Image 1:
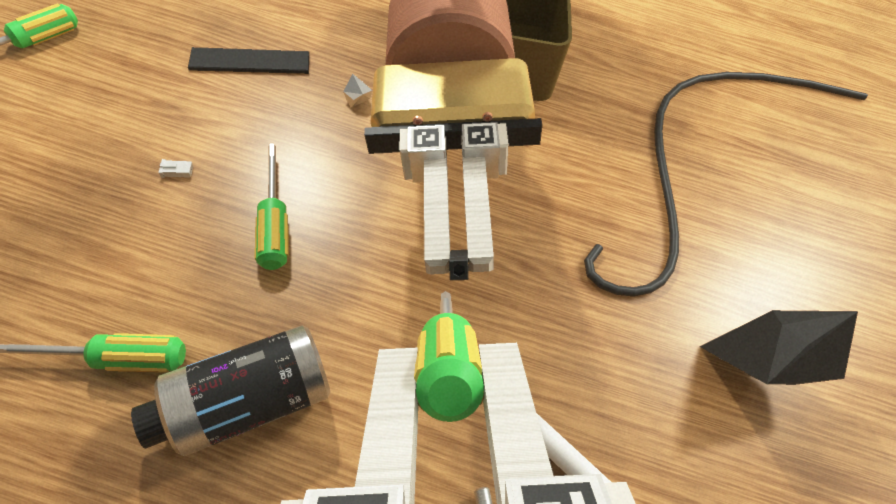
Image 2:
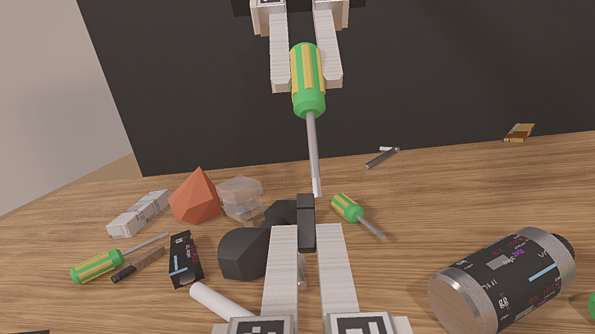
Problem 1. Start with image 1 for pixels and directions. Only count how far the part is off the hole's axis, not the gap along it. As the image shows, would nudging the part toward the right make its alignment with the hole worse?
No

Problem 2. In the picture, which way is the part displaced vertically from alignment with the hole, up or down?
Down

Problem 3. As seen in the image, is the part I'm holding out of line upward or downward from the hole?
downward

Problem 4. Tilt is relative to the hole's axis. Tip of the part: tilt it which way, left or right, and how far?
3° to the right

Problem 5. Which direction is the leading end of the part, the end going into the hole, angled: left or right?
left
